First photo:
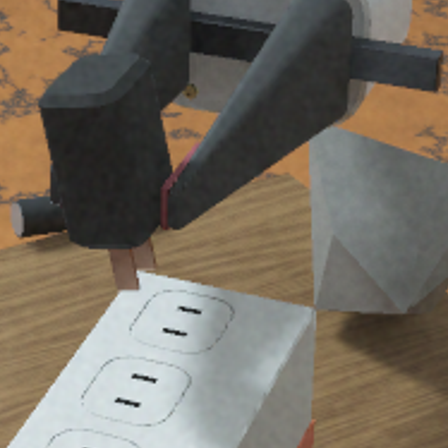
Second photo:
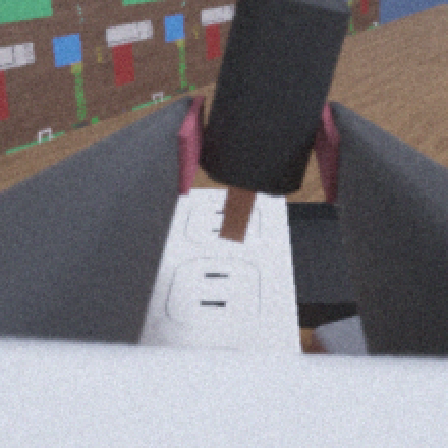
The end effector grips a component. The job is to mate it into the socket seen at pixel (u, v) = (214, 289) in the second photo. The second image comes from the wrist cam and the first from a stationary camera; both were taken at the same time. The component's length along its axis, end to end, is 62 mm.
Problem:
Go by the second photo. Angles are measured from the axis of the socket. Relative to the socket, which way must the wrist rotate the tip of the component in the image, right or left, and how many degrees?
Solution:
Right, 12 degrees

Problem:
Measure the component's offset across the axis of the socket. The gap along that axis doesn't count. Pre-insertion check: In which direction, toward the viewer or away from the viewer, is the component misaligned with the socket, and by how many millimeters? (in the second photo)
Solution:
Toward the viewer, 14.0 mm

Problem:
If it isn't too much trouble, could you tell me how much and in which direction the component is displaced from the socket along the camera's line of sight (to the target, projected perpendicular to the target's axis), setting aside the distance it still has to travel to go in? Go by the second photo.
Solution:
14.0 mm toward the camera

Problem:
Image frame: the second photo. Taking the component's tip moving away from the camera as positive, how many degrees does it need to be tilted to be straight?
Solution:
-2°

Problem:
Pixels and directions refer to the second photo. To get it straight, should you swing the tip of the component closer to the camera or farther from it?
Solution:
closer

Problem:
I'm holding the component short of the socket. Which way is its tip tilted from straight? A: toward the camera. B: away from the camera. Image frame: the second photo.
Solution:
B

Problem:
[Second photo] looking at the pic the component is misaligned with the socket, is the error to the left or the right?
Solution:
to the right
